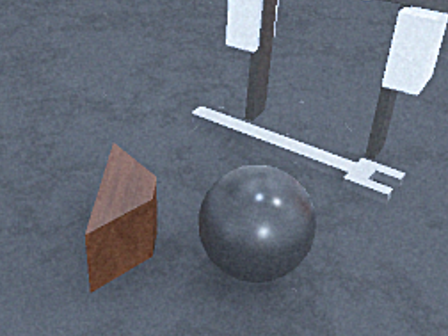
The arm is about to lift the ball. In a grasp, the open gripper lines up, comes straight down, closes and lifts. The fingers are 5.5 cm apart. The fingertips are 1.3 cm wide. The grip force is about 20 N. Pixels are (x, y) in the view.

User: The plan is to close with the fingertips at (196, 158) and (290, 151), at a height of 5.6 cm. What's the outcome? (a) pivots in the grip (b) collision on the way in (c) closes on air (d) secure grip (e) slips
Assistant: c
